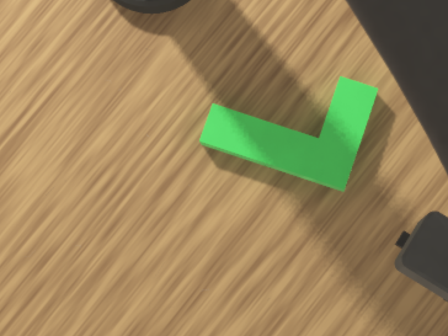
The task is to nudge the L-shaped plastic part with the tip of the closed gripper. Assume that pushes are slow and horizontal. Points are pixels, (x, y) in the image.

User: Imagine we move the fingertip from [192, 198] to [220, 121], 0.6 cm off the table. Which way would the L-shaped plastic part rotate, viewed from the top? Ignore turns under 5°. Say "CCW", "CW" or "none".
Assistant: CW
